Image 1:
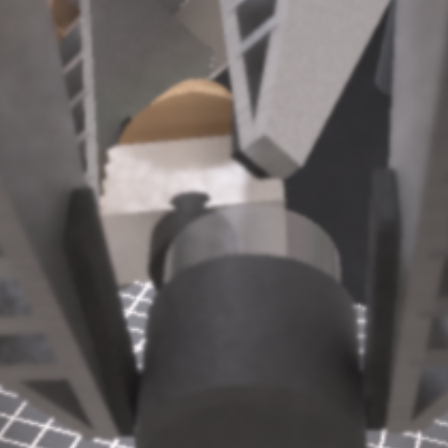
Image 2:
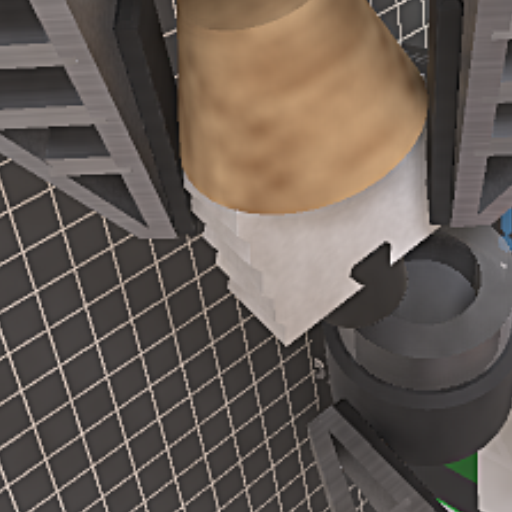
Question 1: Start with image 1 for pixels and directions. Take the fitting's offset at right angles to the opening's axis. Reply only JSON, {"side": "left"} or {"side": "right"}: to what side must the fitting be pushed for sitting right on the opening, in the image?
{"side": "right"}
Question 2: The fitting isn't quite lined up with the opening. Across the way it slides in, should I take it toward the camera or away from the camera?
toward
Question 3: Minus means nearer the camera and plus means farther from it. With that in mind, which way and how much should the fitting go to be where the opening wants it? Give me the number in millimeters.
-3 mm
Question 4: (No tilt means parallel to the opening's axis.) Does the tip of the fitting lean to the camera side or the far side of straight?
It leans to the camera side, by 12°.
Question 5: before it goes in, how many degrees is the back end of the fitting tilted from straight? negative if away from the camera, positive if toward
-12°
